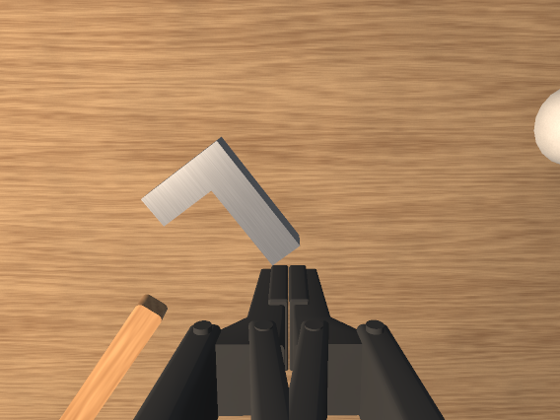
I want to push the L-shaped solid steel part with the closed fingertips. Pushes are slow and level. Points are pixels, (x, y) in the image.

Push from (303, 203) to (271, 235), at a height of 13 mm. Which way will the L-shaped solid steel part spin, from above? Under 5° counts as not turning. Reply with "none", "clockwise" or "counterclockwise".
clockwise
